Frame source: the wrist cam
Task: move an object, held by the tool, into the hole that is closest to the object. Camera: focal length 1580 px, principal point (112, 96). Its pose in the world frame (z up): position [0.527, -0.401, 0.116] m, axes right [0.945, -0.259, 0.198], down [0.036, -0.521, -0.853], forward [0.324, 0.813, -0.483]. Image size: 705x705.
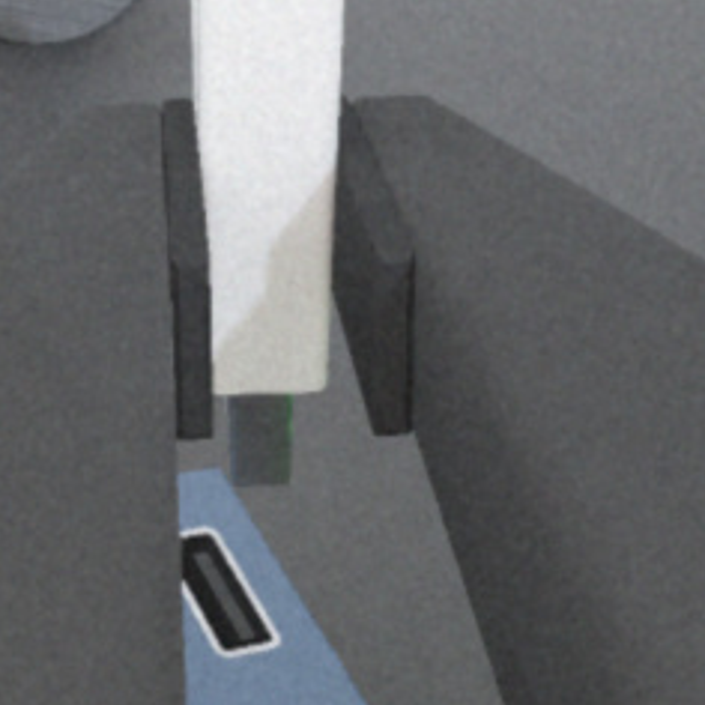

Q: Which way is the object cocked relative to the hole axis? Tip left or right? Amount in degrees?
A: right, 12°

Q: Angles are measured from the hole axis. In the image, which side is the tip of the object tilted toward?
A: Right

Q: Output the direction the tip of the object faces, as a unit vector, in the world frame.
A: [0.24, -0.02, -0.97]

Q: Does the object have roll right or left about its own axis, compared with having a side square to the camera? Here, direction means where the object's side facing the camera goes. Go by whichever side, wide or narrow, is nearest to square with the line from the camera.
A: right

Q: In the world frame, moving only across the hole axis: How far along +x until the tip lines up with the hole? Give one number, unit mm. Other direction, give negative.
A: 1.2

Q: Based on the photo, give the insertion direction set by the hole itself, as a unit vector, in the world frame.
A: [0.00, 0.00, -1.00]

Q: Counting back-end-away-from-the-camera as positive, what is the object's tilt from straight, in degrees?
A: -6 degrees

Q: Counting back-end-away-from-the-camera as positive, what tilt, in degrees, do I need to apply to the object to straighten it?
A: 6 degrees

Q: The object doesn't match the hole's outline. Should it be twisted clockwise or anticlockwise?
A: anticlockwise

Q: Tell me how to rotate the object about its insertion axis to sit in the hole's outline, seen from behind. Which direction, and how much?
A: Counterclockwise, 23 degrees

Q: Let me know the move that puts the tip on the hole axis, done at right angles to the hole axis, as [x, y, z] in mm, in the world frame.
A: [1.2, 0.2, 0.0]

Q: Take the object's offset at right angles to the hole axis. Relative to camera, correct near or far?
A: Far

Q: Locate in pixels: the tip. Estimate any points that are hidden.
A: (255, 432)

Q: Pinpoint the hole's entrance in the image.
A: (216, 589)

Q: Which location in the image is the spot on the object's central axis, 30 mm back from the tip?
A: (259, 116)

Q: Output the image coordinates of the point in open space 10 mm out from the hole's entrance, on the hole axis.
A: (244, 504)

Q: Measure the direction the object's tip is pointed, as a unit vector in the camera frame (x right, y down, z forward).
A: [0.04, 0.85, 0.53]

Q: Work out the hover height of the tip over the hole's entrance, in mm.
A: 18.2 mm

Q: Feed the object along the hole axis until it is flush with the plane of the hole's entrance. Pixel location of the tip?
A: (204, 592)
